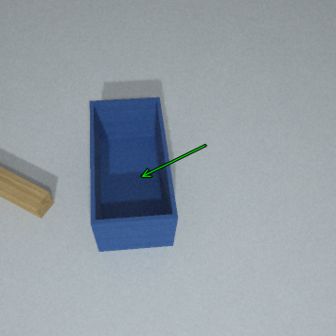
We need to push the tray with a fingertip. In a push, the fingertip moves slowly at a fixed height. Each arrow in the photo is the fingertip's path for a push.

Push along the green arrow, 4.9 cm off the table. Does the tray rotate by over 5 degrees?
Yes
